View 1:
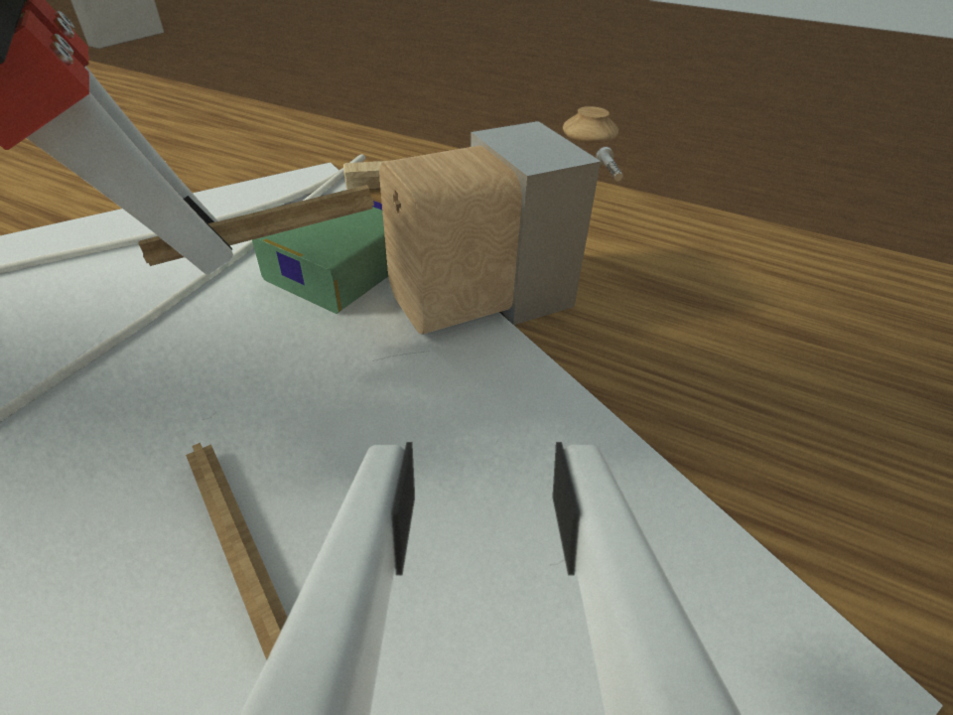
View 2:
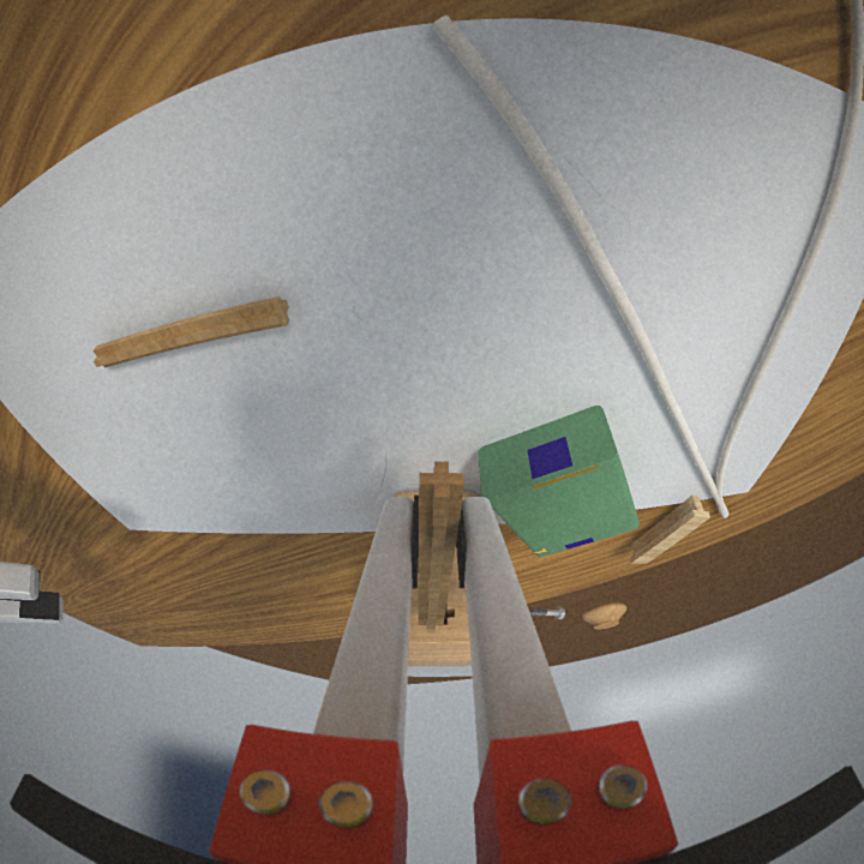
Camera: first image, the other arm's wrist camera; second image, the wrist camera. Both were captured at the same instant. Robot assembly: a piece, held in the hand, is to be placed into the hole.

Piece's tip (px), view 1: (370, 196)
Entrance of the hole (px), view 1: (396, 202)
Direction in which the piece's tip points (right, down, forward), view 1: [0.90, -0.32, 0.28]
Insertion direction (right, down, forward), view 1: [0.89, -0.28, 0.35]
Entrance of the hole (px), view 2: (442, 613)
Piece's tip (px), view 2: (430, 621)
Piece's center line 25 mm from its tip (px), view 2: (433, 593)
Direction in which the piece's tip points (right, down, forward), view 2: [-0.03, 0.71, 0.71]
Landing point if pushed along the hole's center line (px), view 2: (430, 630)
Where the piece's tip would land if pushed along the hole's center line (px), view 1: (399, 191)
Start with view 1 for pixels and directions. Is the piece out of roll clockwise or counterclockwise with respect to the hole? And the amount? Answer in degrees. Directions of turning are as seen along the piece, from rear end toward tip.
0.0°
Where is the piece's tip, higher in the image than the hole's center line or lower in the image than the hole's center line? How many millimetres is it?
3.8 mm higher
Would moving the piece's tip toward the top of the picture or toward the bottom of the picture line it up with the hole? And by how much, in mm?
3.8 mm down
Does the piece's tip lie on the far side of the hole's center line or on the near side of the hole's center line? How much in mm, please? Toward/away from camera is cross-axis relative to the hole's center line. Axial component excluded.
7.0 mm to the near side
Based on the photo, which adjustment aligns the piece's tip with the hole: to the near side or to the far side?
Far side
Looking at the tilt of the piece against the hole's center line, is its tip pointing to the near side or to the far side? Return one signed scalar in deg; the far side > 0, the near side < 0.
-3.5
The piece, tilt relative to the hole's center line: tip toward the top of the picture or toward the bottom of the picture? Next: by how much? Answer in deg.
3.0° up
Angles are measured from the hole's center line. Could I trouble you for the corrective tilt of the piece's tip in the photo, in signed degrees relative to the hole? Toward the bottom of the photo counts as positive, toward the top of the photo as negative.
+3.0°
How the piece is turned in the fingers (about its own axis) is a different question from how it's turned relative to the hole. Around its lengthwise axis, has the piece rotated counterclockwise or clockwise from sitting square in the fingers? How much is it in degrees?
0.1° counterclockwise
